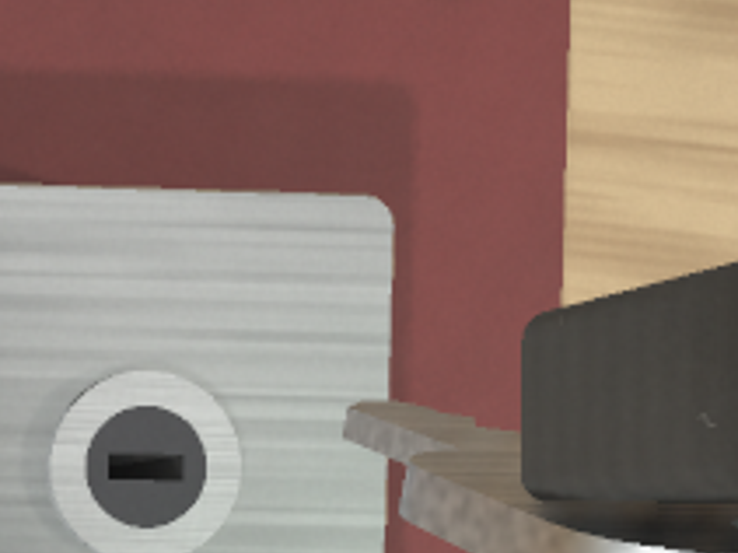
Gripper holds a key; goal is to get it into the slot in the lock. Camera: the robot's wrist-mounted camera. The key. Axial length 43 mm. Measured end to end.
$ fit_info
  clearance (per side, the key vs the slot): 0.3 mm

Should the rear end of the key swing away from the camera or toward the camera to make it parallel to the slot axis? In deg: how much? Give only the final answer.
5 deg away
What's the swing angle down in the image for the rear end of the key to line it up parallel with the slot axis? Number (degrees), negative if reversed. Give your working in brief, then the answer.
Tip at (376,415)
30 mm back along its center line: (653,517)
If it were straight, that would be at (694,360)
The difference has a component of 150.0 px down in the image
At about 17.33 px/mm, that's 150.0 / 17.33 = 8.7 mm
Its rear end leans asin(8.7 / 30) = 17° that way, so its tip points up in the image
Answer: -17
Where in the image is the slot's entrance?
(146,466)
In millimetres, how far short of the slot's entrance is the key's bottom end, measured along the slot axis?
43.6 mm
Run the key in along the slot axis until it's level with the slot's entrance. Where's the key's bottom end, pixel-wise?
(145,455)
